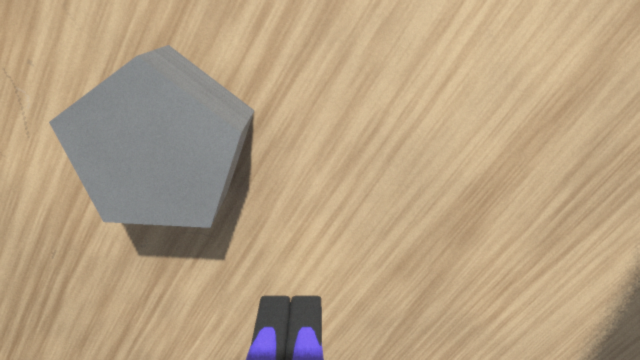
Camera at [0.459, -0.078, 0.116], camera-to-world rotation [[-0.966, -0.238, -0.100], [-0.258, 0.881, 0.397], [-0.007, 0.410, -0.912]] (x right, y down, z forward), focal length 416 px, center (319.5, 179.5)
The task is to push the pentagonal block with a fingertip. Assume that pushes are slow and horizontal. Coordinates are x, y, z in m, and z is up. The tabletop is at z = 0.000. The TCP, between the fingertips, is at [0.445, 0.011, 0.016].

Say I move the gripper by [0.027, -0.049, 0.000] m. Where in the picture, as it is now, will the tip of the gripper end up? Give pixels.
[231, 142]

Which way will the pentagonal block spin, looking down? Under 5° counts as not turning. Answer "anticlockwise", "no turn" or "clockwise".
anticlockwise

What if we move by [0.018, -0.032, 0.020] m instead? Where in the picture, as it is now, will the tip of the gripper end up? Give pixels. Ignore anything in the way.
[239, 250]

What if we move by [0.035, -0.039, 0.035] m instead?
[141, 243]

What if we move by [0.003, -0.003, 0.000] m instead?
[284, 301]
